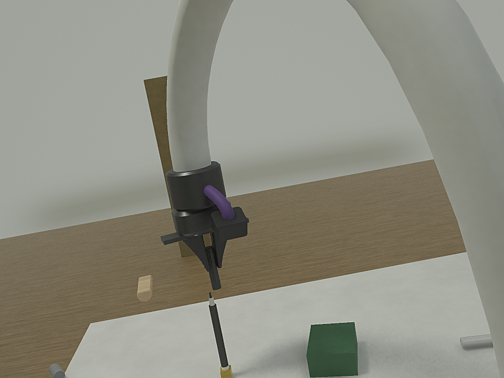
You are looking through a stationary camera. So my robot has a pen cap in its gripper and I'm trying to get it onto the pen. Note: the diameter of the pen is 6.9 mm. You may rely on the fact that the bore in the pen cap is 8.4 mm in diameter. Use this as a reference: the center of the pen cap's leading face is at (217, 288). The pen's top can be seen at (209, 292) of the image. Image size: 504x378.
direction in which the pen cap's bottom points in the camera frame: [0.20, 0.97, 0.12]
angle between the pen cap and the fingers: 6 degrees
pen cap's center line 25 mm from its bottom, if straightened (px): (213, 271)
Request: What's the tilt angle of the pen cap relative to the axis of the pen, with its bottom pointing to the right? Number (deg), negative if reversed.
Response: +1
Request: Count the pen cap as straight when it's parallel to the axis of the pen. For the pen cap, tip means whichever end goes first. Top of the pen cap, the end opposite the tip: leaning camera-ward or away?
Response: Away
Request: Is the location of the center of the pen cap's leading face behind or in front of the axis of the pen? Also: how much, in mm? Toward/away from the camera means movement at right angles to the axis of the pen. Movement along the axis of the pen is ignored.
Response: Hard to tell from this view: probably between 0 mm and 15 mm behind. I'd look again from closer, or from another side.
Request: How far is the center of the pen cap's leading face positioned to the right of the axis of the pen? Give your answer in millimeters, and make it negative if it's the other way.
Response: +10
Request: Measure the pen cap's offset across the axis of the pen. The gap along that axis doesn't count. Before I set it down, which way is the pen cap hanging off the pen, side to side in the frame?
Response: Right
